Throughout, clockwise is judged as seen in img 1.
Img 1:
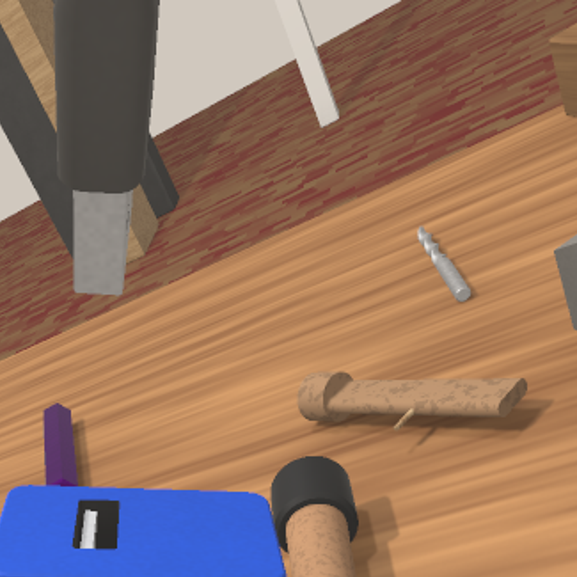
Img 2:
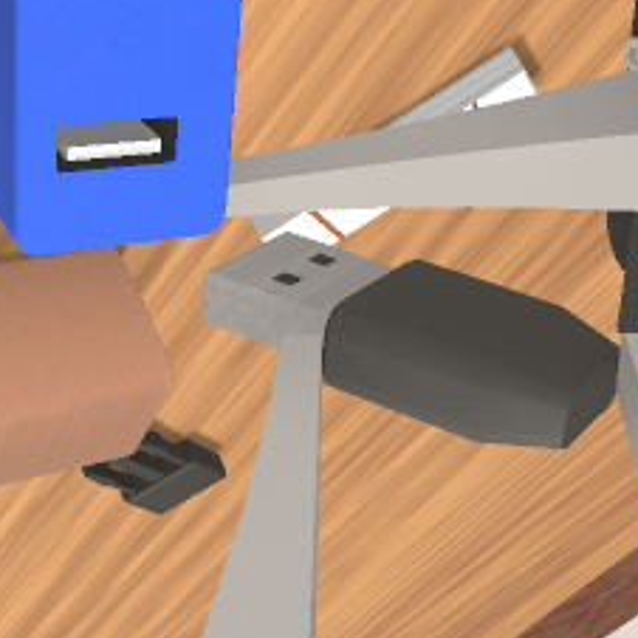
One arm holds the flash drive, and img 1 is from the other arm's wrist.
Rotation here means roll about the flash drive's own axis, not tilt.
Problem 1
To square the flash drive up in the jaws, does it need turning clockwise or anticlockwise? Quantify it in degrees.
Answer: 12.9° anticlockwise
